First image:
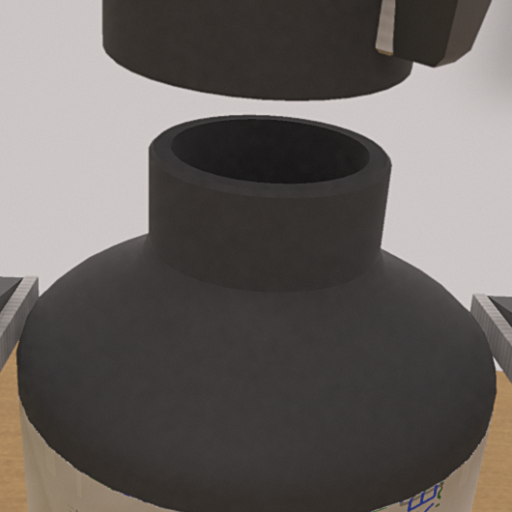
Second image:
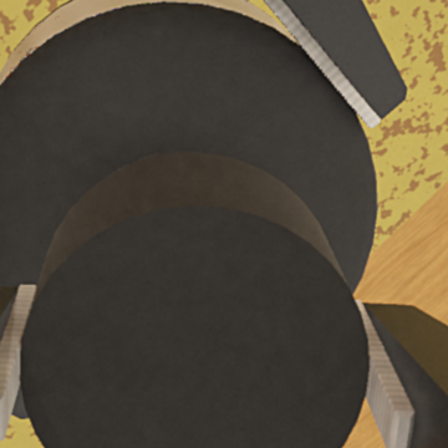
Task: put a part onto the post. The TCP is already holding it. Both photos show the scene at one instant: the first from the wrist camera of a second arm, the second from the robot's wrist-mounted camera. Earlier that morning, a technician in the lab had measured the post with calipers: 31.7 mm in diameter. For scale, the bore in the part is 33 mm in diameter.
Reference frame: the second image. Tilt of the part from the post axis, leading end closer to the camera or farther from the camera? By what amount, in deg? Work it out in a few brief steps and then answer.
Leading end at (189, 296)
20 mm back along its center line: (195, 364)
If it were straight, that would be at (204, 368)
The difference has a component of 6.0 px closer to the camera
At about 8.35 px/mm, that's 6.0 / 8.35 = 0.7 mm
Its back end leans asin(0.7 / 20) = 2° that way, so its leading end points farther from the camera
So: farther, 2°
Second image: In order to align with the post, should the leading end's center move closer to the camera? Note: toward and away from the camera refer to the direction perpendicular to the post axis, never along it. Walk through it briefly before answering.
The second image: leading end at (189, 296), post at (185, 287)
The first image: leading end at (258, 51), post at (270, 148)
Let g be the gap along the axis, d the offset away from the second image's camera, and s the offset to the right in the second image
s ≈ 0.4 mm
In the second image it looks 1.2 mm out along the axis: 0.39 g + 0.92 d = 1.2
In the first image it looks 11.3 mm out along the axis: 0.95 g + 0.28 d + 0.15 s = 11.3
Solving: g = 13.1 mm, d = -4.2 mm
So: no
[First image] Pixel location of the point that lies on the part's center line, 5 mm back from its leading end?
(261, 9)
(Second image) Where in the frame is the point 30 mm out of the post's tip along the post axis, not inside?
(205, 389)
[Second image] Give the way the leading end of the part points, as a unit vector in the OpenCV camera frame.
[-0.05, -0.35, 0.93]
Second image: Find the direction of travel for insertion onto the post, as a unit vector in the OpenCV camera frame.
[-0.10, -0.38, 0.92]
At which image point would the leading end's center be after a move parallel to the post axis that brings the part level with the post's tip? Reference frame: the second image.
(182, 259)
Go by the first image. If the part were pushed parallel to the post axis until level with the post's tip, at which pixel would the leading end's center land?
(252, 155)
